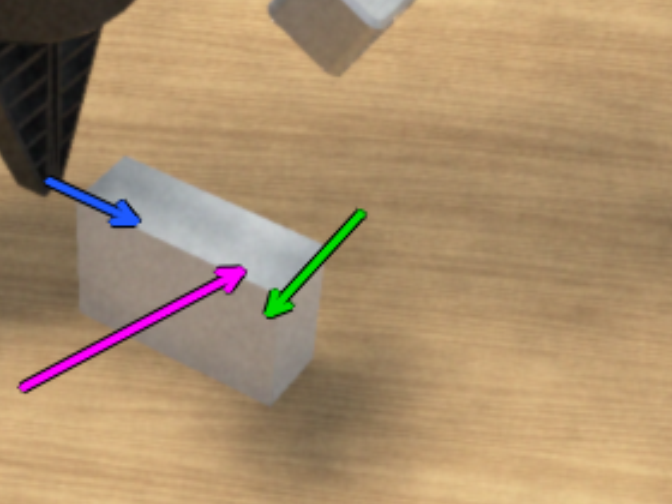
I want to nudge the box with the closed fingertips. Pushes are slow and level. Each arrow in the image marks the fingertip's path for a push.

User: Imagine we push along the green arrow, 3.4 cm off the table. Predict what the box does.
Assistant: It slides, and turns clockwise by about 35° (seen from above).
